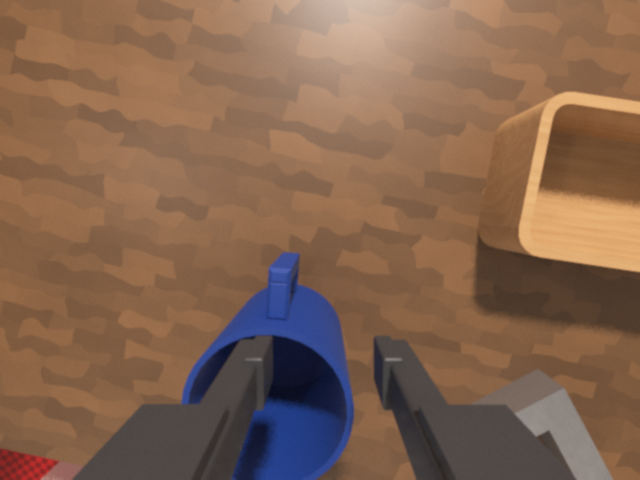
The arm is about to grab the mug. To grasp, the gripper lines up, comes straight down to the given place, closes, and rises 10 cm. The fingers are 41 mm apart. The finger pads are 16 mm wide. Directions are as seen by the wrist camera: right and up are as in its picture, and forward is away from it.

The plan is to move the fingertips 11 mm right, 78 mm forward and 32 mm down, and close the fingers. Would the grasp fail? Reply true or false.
false
